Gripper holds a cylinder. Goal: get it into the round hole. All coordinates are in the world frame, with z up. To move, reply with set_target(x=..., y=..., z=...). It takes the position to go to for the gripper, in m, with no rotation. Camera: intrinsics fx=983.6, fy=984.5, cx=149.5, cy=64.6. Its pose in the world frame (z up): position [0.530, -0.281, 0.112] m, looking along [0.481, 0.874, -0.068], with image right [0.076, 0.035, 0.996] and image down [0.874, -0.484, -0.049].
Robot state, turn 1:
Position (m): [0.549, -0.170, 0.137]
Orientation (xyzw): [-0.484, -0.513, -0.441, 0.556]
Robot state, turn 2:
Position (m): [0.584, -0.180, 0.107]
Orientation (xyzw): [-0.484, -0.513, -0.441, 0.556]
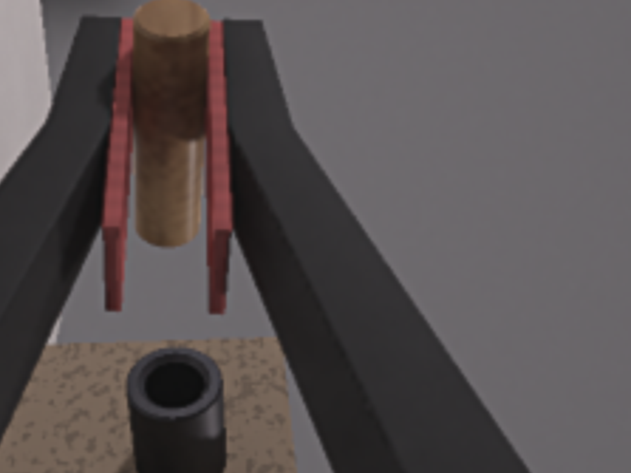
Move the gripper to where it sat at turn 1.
set_target(x=0.549, y=-0.170, z=0.137)
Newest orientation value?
[-0.484, -0.513, -0.441, 0.556]
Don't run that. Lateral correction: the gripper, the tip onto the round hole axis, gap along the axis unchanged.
set_target(x=0.584, y=-0.178, z=0.106)
